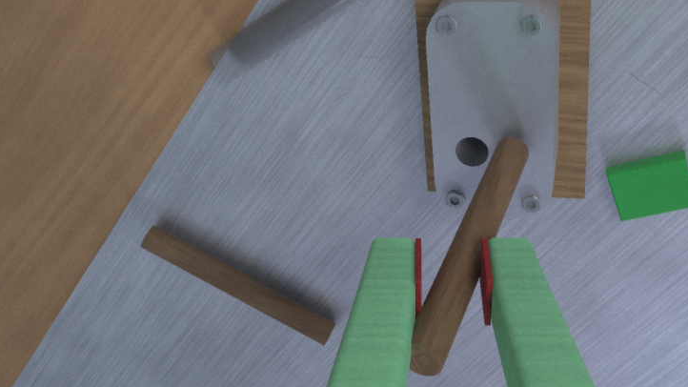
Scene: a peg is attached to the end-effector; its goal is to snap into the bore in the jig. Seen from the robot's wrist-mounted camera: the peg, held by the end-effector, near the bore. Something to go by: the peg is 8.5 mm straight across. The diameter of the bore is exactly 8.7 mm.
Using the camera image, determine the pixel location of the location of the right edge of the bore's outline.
(488, 156)

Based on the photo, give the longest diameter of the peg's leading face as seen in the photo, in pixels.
34

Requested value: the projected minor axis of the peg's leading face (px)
26

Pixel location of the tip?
(512, 151)

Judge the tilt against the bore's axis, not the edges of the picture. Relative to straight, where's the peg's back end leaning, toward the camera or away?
It's leaning away from the camera.

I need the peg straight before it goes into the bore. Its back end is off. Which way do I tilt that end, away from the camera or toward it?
Toward the camera.

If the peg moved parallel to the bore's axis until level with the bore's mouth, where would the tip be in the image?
(513, 147)

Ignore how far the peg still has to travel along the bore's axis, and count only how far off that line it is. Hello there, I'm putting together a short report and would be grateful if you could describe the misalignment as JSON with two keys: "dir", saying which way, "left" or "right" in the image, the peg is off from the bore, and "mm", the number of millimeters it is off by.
{"dir": "right", "mm": 10.0}

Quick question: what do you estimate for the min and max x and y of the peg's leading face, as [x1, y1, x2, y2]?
[496, 137, 528, 164]

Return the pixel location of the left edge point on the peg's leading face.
(496, 145)

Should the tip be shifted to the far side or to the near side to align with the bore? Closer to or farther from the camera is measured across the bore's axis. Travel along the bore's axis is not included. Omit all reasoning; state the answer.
Far side

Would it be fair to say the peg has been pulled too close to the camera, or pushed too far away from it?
pulled

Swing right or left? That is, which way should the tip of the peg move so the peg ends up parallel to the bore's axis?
Left

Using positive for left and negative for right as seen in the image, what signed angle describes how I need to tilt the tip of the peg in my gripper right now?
6°

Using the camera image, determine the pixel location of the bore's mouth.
(471, 151)

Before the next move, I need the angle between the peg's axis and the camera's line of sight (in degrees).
38

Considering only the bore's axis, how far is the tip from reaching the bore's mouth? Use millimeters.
2.1 mm
